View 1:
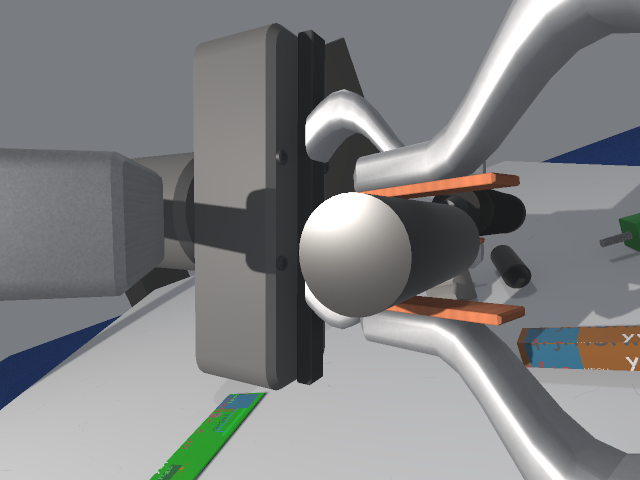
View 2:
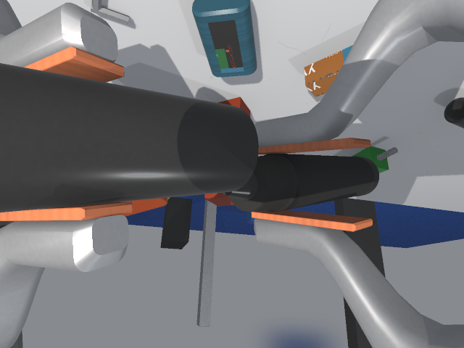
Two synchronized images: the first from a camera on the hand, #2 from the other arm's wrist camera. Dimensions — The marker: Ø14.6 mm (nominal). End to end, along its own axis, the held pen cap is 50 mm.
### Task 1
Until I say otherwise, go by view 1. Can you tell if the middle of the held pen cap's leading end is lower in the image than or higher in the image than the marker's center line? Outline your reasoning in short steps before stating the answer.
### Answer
Leading end at (440, 241), marker at (446, 209)
Gap along the axis ≈ 0.6 mm
Pushed straight on, it lands at (441, 241)
Its miss has a component of 32.1 px toward the bottom of the picture
Scale that way ≈ 3.94 px/mm
Offset = 32.1 / 3.94 = 8.1 mm
Answer: Lower
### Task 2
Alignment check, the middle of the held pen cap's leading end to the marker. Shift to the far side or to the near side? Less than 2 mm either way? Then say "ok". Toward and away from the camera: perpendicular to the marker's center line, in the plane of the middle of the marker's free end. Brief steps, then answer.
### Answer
View 1: leading end at (440, 241), marker at (446, 209)
View 2: leading end at (227, 149), marker at (226, 186)
Let g be the gap along the axis, d the offset away from view 1's camera, and s the offset downward in view 1
s ≈ 8.2 mm
In view 1 it looks 0.6 mm out along the axis: 0.29 g + 0.95 d - 0.12 s = 0.6
In view 2 it looks -0.8 mm out along the axis: 0.71 g - 0.71 d - 0.02 s = -0.8
Solving: g = 0.6 mm, d = 1.5 mm
Answer: ok
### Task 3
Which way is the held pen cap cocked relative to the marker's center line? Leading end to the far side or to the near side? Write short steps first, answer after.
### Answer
Leading end at (440, 241)
50 mm back along its center line: (351, 255)
If it were straight, that would be at (339, 254)
The difference has a component of 12.6 px to the near side
At about 5.65 px/mm, that's 12.6 / 5.65 = 2.2 mm
Its tail end leans asin(2.2 / 50) = 3° that way, so its leading end points to the far side
Answer: Far side
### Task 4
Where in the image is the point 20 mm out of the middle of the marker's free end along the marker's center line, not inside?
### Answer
(418, 206)
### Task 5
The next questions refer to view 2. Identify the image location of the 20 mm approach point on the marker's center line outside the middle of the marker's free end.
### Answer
(146, 191)
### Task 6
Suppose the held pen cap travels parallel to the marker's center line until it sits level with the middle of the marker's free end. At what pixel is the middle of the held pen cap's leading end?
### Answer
(229, 149)
